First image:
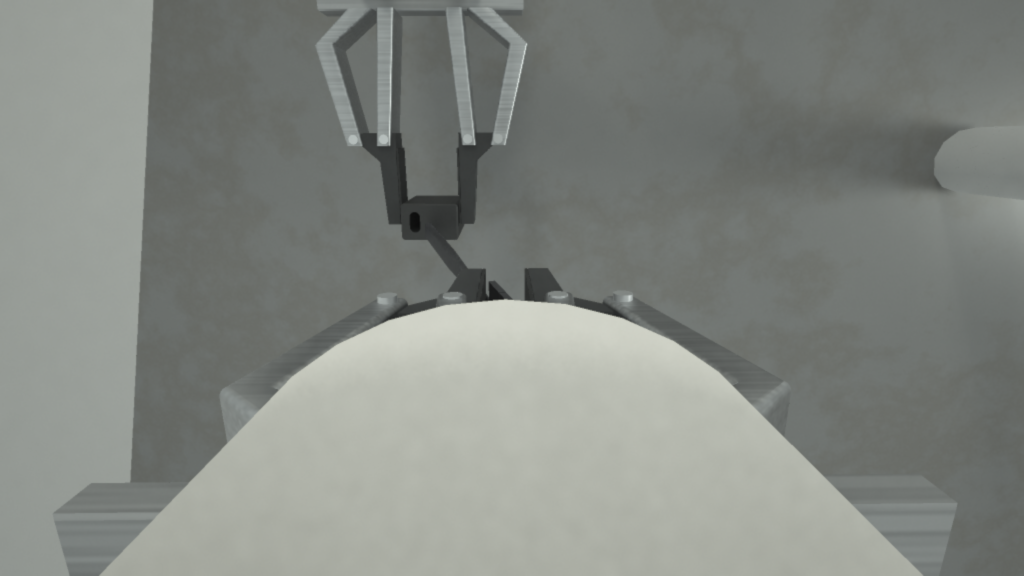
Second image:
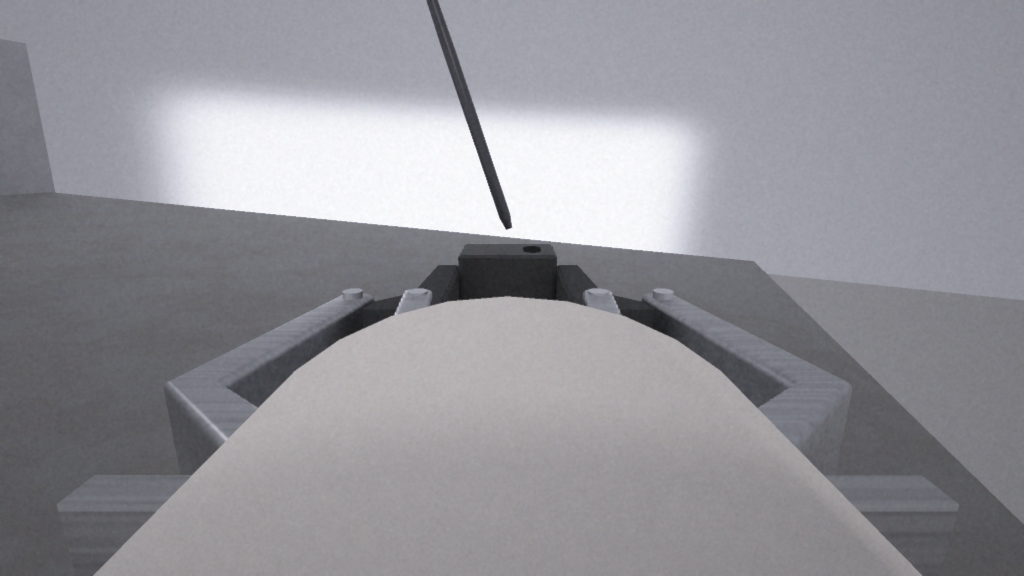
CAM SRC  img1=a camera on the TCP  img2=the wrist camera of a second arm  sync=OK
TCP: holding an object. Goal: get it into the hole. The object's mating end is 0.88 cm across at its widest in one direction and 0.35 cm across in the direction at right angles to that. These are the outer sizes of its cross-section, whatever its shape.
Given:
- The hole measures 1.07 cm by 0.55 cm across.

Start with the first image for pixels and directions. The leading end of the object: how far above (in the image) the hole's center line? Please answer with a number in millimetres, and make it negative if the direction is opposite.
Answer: -2.5
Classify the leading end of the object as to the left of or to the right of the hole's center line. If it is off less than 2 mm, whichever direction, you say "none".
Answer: Right
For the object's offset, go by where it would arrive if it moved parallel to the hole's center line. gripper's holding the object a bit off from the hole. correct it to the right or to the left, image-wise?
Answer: to the left
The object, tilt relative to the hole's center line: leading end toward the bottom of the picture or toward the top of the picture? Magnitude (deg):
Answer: Up, 4°
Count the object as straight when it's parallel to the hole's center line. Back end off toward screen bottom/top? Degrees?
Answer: Toward screen bottom, 4°
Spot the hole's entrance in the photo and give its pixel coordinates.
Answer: [414, 222]
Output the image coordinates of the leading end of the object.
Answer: [427, 229]
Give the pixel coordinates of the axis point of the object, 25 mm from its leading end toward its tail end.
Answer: [437, 241]
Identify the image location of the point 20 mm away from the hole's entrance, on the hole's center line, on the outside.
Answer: [407, 228]
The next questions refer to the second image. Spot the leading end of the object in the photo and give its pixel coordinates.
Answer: [509, 228]
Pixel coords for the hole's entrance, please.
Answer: [532, 249]
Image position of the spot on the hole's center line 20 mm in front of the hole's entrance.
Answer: [532, 183]
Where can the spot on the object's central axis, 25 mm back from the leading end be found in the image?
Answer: [482, 149]
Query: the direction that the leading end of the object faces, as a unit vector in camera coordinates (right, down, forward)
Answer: [0.32, 0.93, 0.19]
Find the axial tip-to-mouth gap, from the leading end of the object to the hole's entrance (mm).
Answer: 6.1 mm
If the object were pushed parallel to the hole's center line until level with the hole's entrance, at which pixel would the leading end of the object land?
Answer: [509, 247]
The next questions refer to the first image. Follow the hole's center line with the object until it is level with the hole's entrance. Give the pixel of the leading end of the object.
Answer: [429, 227]
